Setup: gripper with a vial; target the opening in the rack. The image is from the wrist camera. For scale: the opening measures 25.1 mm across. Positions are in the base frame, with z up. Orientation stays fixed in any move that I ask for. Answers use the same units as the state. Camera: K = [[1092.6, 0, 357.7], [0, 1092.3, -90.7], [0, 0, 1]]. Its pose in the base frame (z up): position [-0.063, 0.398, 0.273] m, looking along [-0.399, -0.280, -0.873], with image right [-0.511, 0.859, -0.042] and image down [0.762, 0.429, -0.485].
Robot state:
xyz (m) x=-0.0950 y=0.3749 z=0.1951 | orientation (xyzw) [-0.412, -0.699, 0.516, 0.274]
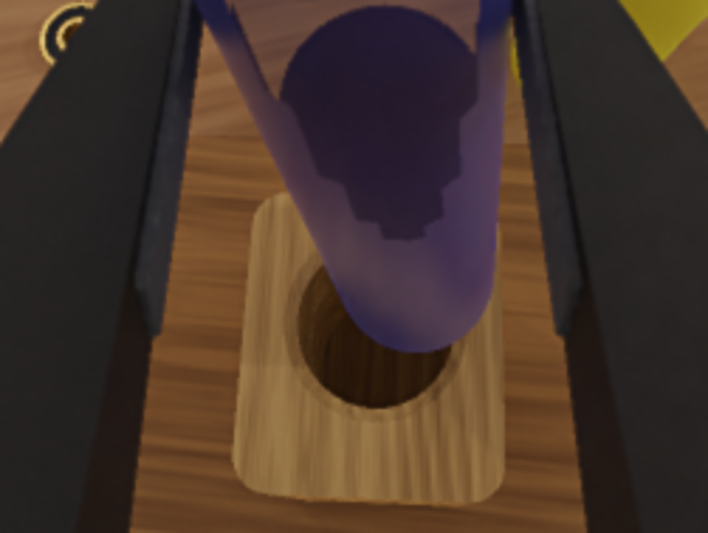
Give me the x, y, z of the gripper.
x=-0.0950 y=0.3749 z=0.1951
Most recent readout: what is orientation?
[-0.412, -0.699, 0.516, 0.274]
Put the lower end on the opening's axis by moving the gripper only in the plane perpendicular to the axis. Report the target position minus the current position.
x=0.0086 y=-0.0024 z=0.0000
